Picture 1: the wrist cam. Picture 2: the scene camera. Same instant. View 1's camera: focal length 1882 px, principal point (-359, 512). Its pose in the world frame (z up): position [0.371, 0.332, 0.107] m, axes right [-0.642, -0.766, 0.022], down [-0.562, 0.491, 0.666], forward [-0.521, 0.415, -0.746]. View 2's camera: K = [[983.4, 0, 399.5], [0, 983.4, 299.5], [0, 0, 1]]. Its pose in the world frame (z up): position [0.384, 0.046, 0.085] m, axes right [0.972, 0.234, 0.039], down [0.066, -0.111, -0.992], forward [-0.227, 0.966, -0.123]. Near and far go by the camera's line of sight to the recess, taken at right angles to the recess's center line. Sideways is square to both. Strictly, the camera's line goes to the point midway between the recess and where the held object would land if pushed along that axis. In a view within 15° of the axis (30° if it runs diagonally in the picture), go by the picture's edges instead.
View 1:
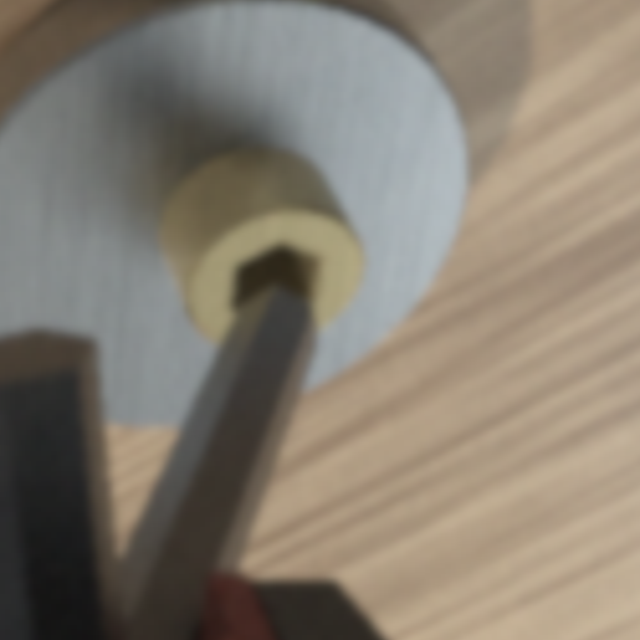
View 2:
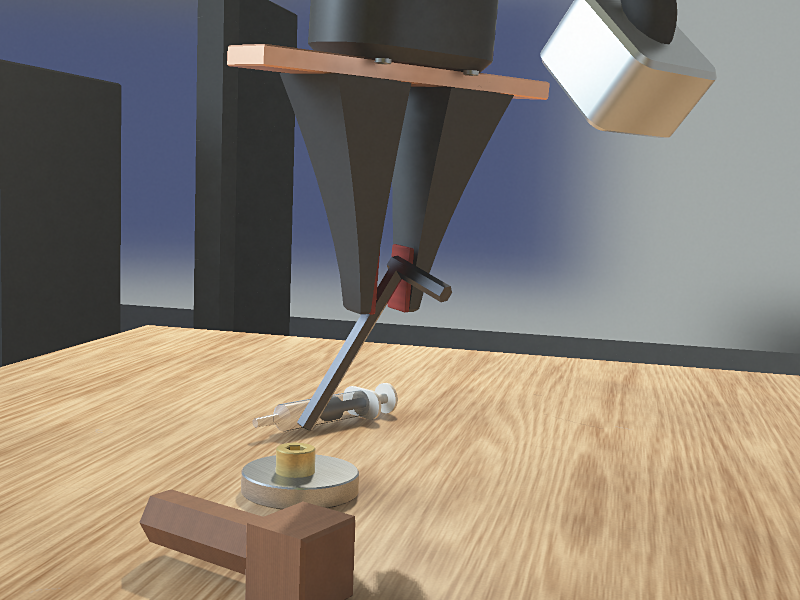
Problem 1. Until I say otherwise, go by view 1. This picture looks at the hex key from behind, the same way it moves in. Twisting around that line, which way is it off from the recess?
Counterclockwise.
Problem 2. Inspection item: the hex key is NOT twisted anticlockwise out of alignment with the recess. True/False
False
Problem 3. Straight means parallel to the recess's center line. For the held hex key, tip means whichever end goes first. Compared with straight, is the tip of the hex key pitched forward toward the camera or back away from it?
The tip is pitched back away from the camera.
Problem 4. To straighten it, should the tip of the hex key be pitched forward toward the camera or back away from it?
The tip should be pitched forward toward the camera.
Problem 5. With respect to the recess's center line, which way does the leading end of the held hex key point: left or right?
Right
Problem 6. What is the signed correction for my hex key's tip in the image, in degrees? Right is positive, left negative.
-15°
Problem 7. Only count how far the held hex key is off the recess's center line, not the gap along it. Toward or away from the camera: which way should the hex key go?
Away from the camera
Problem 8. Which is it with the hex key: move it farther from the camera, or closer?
Move it farther from the camera, 2.3 mm.
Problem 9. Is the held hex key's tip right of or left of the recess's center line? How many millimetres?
1.1 mm left
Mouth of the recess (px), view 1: (275, 283)
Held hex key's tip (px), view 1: (277, 326)
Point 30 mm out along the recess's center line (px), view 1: (410, 568)
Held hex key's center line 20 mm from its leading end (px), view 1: (230, 440)
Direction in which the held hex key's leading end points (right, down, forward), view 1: [0.41, -0.43, 0.80]
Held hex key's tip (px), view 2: (304, 426)
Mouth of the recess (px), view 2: (295, 447)
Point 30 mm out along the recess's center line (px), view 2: (298, 358)
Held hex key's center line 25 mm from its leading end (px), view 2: (343, 361)
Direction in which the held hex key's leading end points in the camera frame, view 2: [-0.51, 0.86, 0.02]
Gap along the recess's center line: 7.1 mm
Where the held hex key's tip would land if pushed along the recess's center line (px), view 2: (303, 447)
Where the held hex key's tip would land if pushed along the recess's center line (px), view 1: (250, 268)
